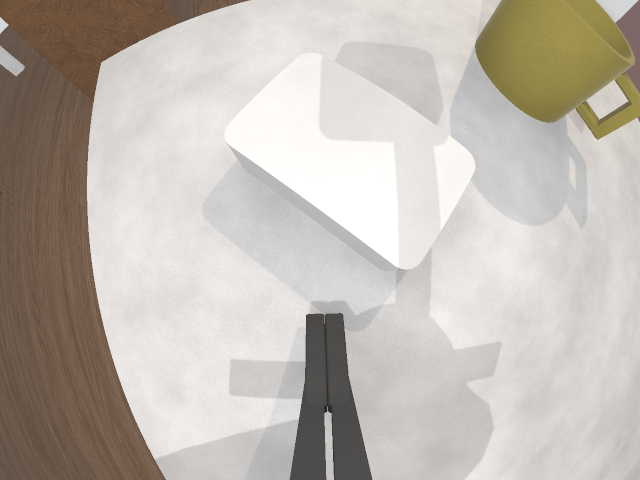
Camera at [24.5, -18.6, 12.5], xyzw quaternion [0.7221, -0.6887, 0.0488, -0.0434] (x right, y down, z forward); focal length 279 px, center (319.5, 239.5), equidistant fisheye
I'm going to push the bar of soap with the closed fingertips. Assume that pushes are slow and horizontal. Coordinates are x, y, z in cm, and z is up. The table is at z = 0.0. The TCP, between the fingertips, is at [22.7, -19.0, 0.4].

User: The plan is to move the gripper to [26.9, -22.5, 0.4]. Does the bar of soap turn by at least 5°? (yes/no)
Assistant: yes

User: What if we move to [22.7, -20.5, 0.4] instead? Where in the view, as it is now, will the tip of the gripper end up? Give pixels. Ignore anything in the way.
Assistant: [357, 320]

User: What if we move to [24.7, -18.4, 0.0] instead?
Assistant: [311, 272]

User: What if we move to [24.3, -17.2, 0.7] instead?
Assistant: [283, 280]
